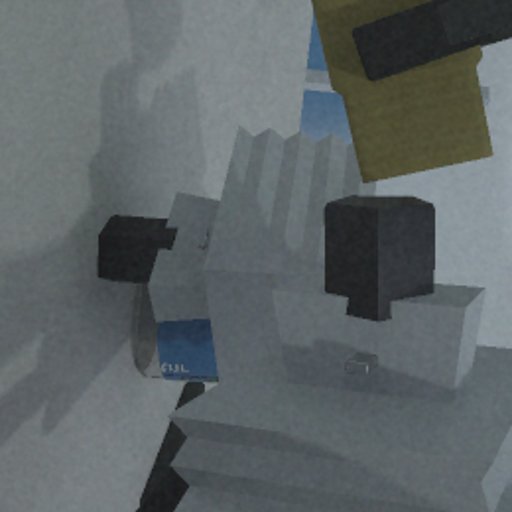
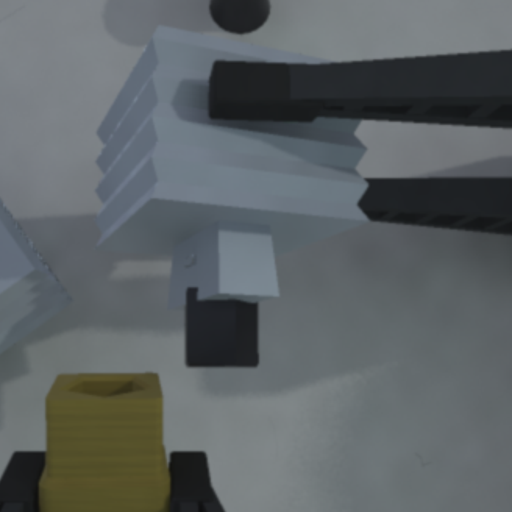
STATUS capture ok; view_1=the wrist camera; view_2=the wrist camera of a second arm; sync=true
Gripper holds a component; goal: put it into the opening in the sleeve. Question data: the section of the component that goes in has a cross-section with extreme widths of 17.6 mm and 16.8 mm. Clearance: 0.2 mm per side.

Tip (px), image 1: (380, 200)
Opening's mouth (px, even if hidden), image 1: (428, 164)
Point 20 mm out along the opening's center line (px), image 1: (449, 263)
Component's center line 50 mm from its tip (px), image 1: (380, 486)
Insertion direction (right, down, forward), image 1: [-0.21, -0.96, -0.20]
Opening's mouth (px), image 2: (106, 385)
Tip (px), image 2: (218, 367)
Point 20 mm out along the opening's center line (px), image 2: (105, 292)
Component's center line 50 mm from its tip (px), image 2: (217, 157)
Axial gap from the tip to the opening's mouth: 2.0 mm
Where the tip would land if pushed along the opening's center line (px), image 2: (218, 375)
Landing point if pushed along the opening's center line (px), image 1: (378, 189)

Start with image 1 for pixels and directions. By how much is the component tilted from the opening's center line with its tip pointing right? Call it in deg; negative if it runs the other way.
+13

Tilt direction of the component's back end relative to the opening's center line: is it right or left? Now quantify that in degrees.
Left, 13 degrees

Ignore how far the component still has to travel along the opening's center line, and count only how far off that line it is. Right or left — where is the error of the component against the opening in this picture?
Left

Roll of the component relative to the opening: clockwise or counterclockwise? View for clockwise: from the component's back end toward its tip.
Counterclockwise

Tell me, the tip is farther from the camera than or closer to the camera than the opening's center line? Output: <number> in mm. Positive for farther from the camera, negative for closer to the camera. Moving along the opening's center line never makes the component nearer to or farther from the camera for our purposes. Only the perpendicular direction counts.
-24.8

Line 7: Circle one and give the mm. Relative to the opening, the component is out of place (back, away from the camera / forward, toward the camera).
Forward, toward the camera, 24.8 mm
